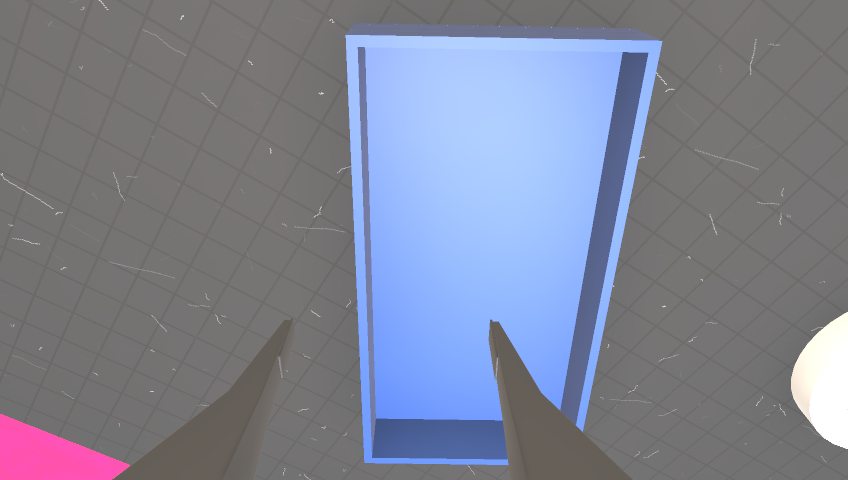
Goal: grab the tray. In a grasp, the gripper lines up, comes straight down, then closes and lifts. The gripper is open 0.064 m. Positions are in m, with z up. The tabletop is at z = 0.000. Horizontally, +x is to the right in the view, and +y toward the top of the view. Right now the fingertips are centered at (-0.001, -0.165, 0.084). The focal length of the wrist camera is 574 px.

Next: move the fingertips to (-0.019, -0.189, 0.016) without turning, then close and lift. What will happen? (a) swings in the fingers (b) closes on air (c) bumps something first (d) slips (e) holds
e
